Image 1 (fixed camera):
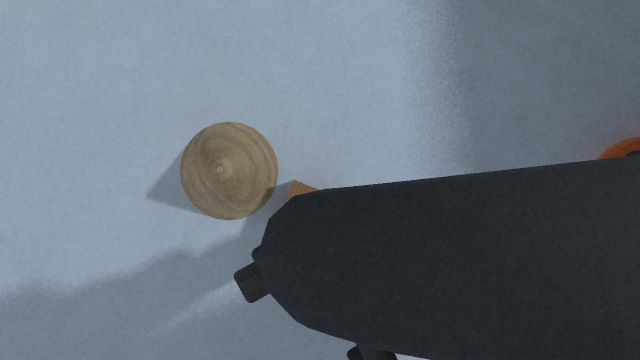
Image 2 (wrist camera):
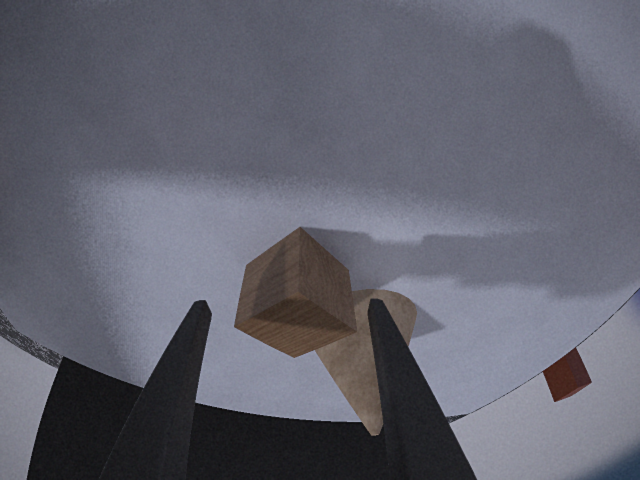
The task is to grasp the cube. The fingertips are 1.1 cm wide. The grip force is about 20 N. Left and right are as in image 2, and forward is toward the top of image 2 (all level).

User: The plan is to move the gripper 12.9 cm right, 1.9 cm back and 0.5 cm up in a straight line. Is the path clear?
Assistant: Yes.
